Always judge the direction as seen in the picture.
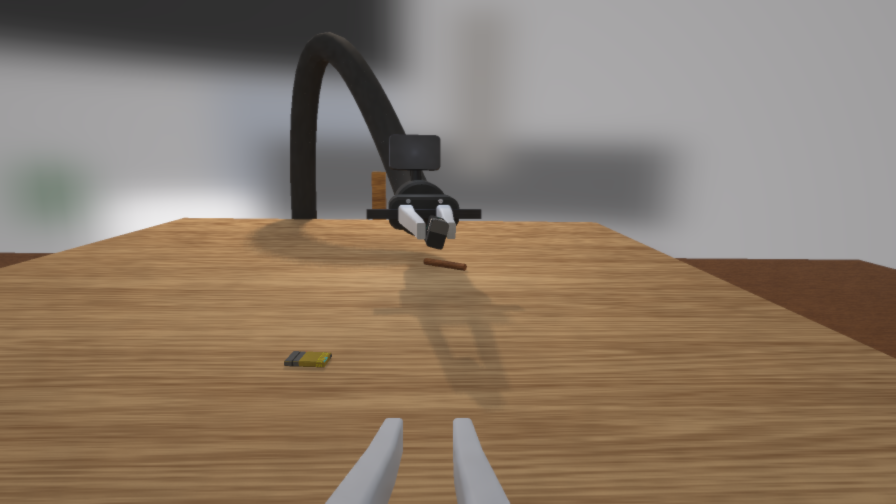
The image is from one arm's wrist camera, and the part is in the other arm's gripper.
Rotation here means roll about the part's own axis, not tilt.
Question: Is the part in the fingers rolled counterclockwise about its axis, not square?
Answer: no
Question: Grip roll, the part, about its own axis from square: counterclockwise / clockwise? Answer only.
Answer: clockwise
